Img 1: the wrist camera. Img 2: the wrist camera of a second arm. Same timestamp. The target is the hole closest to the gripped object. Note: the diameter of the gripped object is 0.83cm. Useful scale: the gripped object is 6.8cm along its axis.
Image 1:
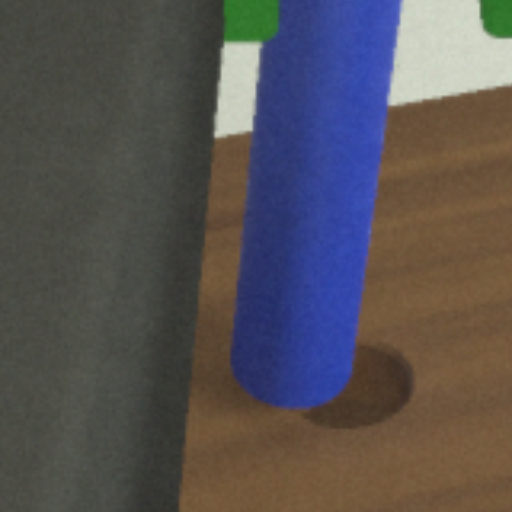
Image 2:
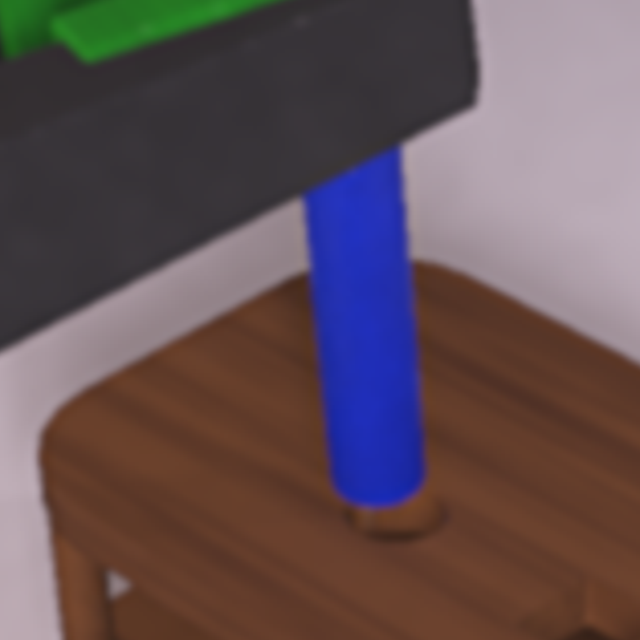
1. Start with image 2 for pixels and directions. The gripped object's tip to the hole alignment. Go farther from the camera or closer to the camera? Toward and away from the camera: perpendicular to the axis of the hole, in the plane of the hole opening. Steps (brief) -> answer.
Image 2: leading end at [379, 480], hole at [397, 510]
Image 1: leading end at [289, 370], hole at [347, 380]
Let g be the gap along the axis, d the offset away from image 2's camera, and s the offset to the right in image 2
s ≈ -1.5 mm
In image 2 it looks 2.7 mm out along the axis: 0.8 g + 0.6 d = 2.7
In image 1 it looks -3.9 mm across the axis (right is positive): -0.87 d + 0.49 s = -3.9
Solving: g = 0.6 mm, d = 3.6 mm
Answer: closer

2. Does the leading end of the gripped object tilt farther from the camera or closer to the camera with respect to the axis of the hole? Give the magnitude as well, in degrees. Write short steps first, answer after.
If it were straight, the gripped object would be seen about 54° from end-on
It's seen about 45° from end-on
Its upper end leans 54 - 45 = 9° closer to the camera, so its leading end points farther from the camera
Answer: farther, 9 degrees

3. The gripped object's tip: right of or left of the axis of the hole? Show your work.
Leading end at [379, 480], hole at [397, 510]
Gap along the axis ≈ 0.7 mm
Pushed straight in, it lands at [379, 486]
Its miss has a component of 17.6 px left
Scale that way ≈ 11.52 px/mm
Offset = 17.6 / 11.52 = 1.5 mm
Answer: left

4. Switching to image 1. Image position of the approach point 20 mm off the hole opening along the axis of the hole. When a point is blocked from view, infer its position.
[340, 128]

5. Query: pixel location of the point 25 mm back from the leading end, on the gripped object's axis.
[324, 76]

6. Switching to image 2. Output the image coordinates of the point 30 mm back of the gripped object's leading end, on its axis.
[355, 218]

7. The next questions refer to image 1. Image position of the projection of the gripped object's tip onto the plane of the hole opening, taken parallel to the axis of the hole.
[290, 378]

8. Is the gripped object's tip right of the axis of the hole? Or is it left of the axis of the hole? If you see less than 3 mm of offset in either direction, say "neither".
left

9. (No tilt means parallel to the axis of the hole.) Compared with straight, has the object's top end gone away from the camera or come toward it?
Toward

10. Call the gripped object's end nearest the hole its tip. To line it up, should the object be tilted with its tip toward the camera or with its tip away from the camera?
Tilt it 7° with its tip toward the camera.
